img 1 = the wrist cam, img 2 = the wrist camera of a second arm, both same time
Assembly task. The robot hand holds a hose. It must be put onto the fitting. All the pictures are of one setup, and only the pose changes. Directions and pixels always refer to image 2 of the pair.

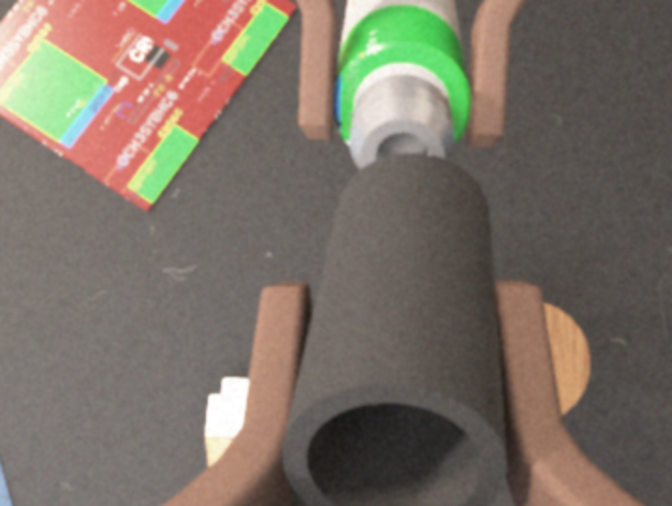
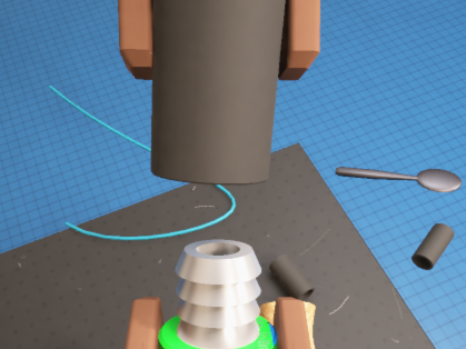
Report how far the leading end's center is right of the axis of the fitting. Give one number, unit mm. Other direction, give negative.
-1.5
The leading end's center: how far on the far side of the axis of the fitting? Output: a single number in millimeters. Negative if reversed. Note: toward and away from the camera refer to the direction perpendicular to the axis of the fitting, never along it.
2.3
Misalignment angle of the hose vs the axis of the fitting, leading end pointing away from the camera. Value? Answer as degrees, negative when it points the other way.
-0.2
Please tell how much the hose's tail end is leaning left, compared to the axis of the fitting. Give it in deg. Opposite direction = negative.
-3.4
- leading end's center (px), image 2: (209, 175)
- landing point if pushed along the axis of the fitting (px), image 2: (209, 245)
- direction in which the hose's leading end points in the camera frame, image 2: [-0.06, 0.95, 0.32]

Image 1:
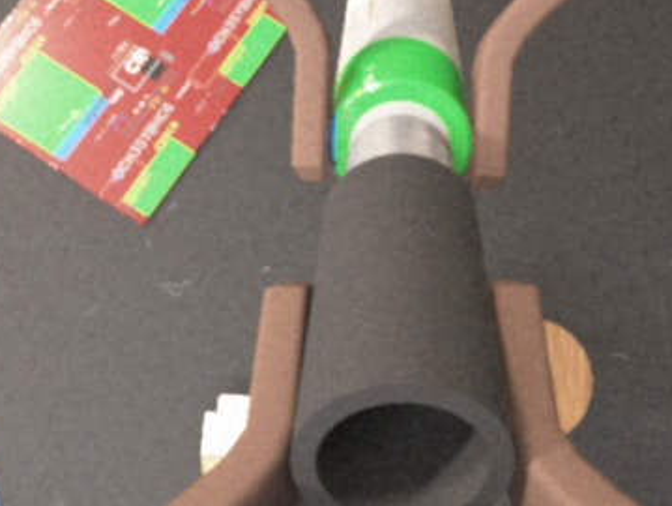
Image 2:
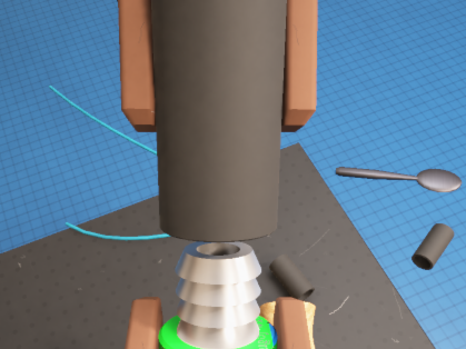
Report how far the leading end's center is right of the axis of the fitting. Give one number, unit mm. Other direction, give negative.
0.0
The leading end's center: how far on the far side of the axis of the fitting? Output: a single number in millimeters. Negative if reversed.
0.1
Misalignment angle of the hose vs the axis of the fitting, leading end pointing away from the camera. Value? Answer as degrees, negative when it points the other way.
0.1
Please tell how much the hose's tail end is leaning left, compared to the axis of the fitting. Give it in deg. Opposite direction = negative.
0.1
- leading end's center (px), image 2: (218, 226)
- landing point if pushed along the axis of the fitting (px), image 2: (218, 248)
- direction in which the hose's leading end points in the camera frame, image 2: [0.00, 0.95, 0.33]

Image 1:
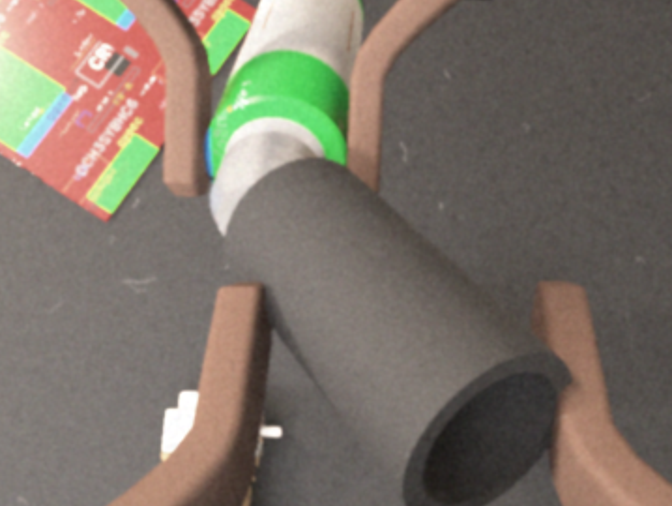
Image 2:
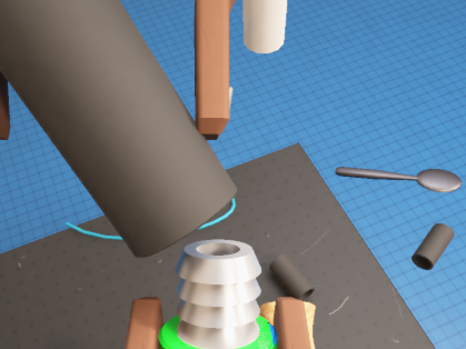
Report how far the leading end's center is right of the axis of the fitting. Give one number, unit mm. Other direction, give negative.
-5.2
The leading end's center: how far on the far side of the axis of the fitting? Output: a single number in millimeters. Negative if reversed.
-2.8
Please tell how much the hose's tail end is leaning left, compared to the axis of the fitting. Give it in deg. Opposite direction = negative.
32.5
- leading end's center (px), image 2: (186, 222)
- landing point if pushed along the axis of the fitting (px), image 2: (186, 254)
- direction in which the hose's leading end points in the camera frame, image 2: [0.54, 0.80, 0.28]

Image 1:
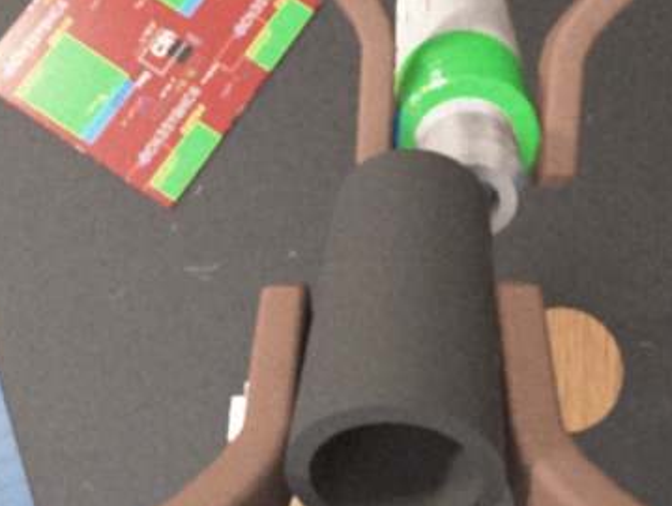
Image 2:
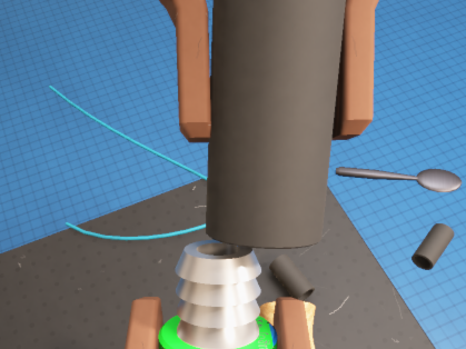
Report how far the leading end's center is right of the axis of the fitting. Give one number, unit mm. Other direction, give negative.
7.5
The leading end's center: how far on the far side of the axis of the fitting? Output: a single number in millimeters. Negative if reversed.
0.8
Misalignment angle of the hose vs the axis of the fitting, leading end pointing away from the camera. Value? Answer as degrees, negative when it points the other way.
-3.0
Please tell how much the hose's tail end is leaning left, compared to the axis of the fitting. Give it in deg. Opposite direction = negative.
-1.9
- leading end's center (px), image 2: (262, 235)
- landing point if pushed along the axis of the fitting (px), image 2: (262, 248)
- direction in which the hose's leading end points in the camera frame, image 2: [-0.04, 0.96, 0.28]

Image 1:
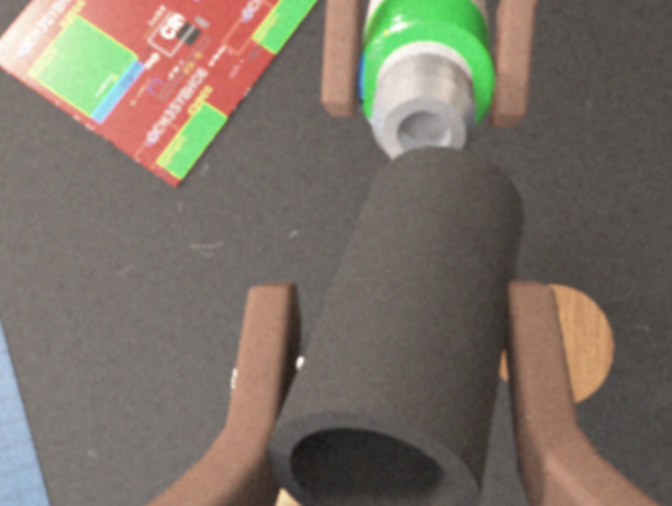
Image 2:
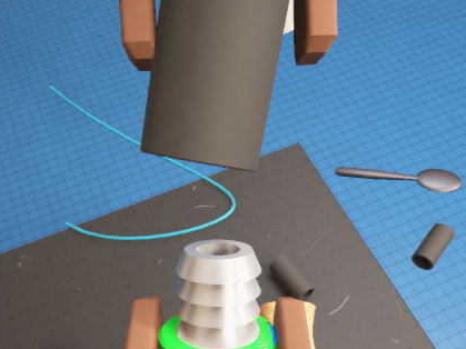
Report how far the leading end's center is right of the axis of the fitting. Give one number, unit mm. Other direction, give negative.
-3.2
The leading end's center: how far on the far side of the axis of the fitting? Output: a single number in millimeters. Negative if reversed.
2.6
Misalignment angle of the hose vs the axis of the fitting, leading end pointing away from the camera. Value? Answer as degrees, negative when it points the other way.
-5.9
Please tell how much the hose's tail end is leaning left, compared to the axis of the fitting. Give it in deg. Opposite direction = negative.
-9.9
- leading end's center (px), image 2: (198, 162)
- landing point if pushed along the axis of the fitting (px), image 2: (199, 244)
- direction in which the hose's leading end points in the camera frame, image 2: [-0.17, 0.96, 0.22]
